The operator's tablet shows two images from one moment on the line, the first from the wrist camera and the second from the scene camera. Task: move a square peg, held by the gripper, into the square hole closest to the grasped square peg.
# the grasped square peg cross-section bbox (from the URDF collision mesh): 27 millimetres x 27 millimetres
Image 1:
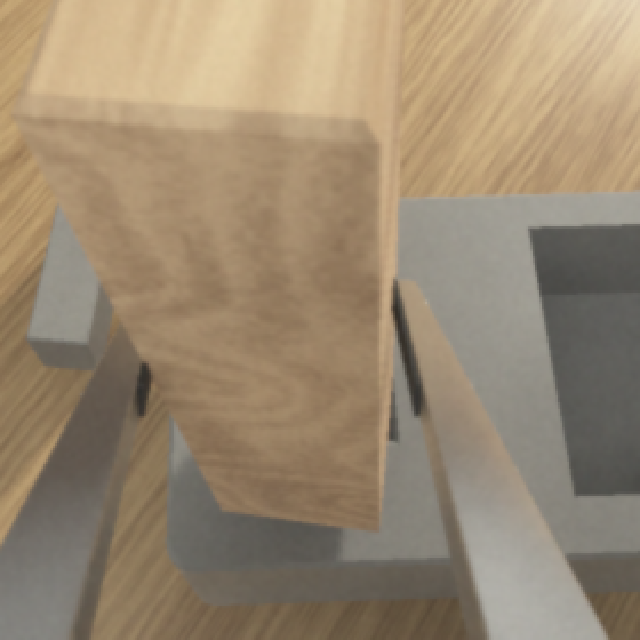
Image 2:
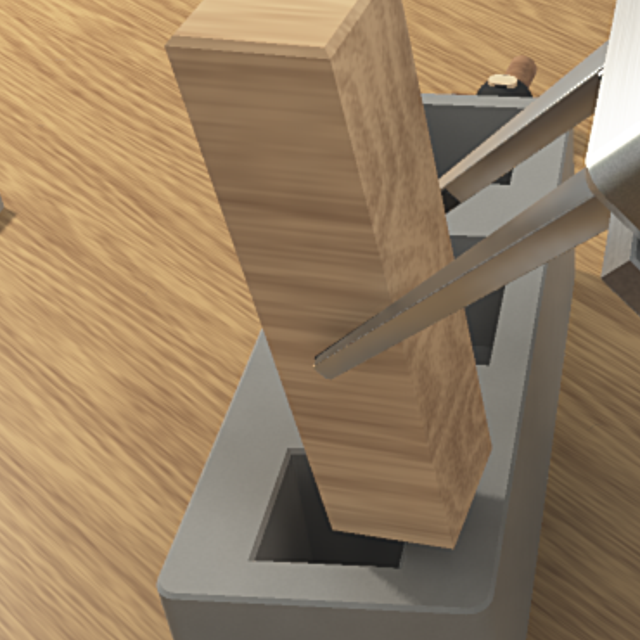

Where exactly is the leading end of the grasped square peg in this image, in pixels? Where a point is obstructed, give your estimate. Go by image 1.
(310, 443)
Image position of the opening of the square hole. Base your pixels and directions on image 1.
(306, 359)
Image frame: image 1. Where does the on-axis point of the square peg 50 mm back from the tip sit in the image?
(290, 336)
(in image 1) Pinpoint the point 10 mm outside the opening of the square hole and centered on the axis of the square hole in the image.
(308, 343)
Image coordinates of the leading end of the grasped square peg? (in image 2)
(415, 491)
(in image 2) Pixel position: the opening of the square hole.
(342, 505)
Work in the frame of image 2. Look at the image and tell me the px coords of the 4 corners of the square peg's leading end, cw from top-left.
(382, 440), (486, 455), (450, 546), (341, 529)
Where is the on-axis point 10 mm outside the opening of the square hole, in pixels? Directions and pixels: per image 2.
(336, 474)
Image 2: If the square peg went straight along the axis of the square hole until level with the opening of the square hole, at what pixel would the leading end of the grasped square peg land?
(417, 510)
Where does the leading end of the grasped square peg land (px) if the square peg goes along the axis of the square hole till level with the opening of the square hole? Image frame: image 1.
(309, 450)
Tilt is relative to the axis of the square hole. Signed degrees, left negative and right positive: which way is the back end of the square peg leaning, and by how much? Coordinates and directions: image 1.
-5°
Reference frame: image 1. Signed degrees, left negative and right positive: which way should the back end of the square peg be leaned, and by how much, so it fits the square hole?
+5°
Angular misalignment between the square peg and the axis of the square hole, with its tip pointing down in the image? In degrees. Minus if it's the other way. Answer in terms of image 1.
4
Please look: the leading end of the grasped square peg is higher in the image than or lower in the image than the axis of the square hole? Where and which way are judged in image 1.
lower
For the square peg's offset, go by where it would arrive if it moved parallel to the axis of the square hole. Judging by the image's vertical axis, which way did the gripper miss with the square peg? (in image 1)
Down
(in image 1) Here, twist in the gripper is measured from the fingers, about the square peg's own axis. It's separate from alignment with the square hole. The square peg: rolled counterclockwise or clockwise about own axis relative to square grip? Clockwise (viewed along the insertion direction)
clockwise
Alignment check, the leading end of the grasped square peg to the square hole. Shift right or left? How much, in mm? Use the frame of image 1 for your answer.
0 mm
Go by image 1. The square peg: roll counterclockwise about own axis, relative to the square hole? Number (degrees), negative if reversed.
-10
